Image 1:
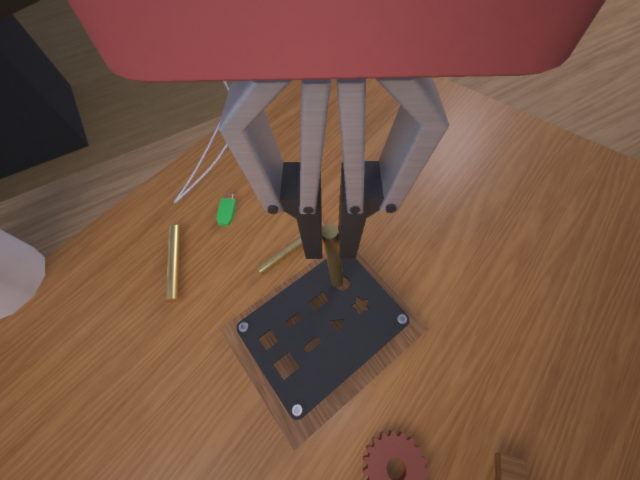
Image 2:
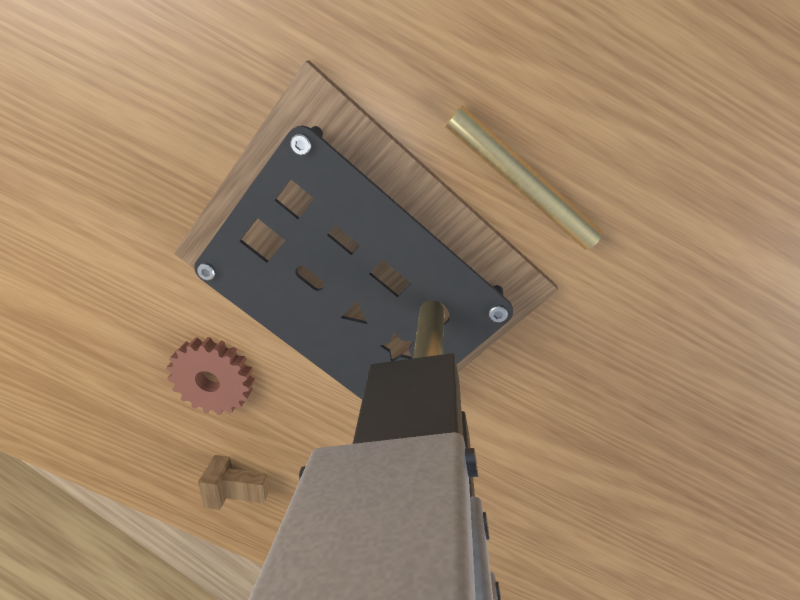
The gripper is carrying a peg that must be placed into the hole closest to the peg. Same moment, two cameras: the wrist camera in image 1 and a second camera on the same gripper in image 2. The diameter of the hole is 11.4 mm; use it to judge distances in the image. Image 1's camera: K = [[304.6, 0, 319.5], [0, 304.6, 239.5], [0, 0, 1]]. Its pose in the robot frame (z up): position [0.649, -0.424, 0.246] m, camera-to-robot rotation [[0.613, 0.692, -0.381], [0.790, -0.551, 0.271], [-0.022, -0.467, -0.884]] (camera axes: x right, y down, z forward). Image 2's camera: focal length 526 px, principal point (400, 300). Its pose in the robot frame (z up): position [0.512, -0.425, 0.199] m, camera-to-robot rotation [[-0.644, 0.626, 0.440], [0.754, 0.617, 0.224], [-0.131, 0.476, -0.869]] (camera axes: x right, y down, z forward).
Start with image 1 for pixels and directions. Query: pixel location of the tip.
(337, 281)
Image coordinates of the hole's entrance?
(342, 283)
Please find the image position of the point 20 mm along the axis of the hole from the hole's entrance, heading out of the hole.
(343, 273)
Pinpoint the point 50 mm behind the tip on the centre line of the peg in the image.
(332, 248)
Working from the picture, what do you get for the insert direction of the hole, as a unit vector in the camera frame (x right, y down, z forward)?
[0.02, 0.47, 0.88]
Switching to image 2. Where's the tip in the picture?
(431, 311)
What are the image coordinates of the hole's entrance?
(434, 315)
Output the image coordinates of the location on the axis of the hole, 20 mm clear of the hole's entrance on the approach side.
(430, 344)
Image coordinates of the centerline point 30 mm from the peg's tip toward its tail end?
(428, 350)
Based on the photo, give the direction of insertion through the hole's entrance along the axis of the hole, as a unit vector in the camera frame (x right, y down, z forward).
[0.13, -0.48, 0.87]
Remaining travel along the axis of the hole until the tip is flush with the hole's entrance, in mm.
4 mm
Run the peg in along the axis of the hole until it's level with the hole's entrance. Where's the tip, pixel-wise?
(432, 307)
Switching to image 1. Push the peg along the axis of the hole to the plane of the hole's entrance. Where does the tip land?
(337, 283)
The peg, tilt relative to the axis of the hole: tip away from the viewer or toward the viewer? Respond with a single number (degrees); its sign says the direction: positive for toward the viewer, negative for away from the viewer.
+3
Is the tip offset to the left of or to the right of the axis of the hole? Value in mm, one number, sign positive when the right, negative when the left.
-4
